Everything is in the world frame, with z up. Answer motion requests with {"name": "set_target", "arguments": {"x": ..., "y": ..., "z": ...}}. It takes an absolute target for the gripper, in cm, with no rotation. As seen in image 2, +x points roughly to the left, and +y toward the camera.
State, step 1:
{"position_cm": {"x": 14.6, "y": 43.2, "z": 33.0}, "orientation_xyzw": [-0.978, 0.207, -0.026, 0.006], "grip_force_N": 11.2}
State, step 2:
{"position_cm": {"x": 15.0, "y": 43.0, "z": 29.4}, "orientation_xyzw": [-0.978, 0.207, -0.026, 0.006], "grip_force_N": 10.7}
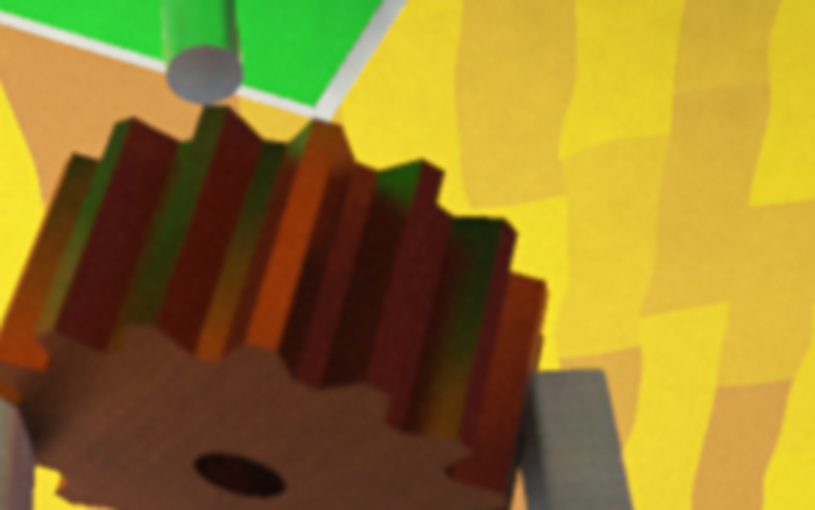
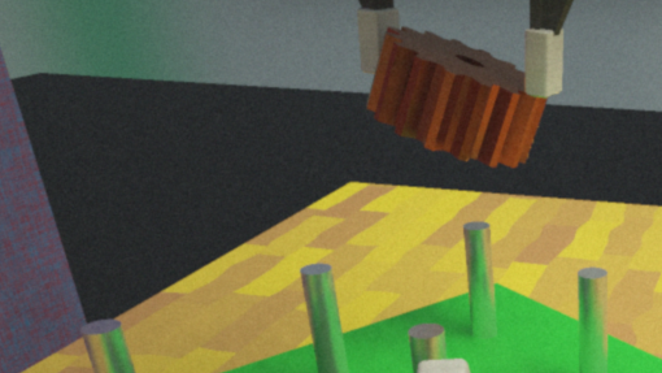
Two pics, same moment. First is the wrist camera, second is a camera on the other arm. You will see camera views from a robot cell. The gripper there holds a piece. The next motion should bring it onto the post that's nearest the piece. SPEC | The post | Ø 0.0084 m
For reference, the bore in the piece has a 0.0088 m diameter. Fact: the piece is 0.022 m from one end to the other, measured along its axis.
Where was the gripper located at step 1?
{"x": 14.6, "y": 43.2, "z": 33.0}
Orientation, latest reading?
[-0.978, 0.207, -0.026, 0.006]
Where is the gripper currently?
{"x": 15.0, "y": 43.0, "z": 29.4}
